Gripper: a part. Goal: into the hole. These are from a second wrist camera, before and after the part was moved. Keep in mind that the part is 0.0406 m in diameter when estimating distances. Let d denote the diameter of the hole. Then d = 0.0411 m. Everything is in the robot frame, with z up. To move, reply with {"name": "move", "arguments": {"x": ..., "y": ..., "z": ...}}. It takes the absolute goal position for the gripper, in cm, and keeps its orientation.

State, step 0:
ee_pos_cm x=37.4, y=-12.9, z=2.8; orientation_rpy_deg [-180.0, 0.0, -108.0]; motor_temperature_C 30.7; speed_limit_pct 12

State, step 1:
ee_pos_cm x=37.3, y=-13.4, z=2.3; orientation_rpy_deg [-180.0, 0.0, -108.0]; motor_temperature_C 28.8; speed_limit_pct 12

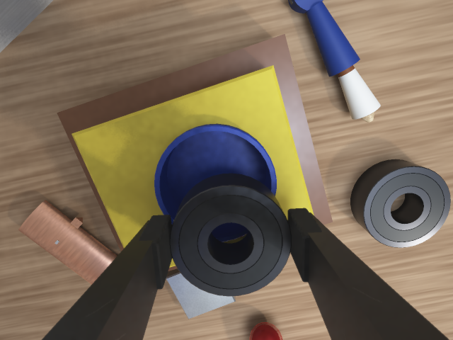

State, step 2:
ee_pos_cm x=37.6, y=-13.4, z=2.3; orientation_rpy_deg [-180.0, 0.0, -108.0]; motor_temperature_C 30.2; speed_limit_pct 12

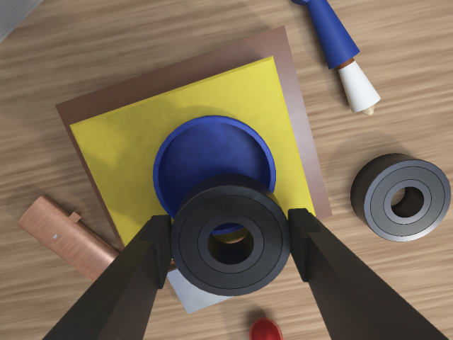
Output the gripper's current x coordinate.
37.6 cm

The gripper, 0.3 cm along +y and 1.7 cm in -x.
{"name": "move", "arguments": {"x": 35.9, "y": -13.1, "z": 2.3}}

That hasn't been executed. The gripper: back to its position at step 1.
{"name": "move", "arguments": {"x": 37.3, "y": -13.4, "z": 2.3}}
